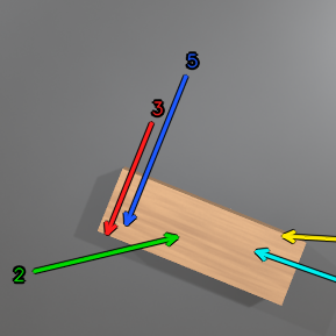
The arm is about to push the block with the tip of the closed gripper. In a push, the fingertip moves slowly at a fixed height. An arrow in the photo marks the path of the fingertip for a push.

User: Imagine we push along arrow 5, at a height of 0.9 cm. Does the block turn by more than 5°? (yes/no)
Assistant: yes
